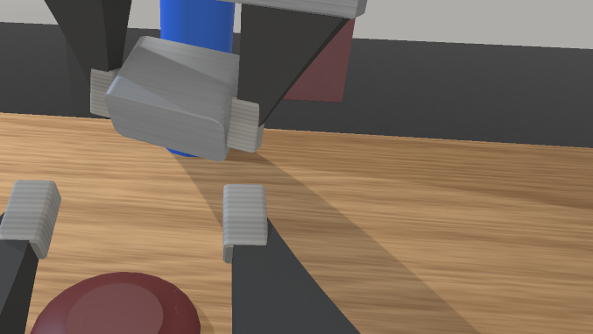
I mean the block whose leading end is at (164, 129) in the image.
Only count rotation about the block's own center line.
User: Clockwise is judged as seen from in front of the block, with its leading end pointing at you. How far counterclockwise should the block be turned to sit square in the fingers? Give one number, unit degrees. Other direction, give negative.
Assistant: 5
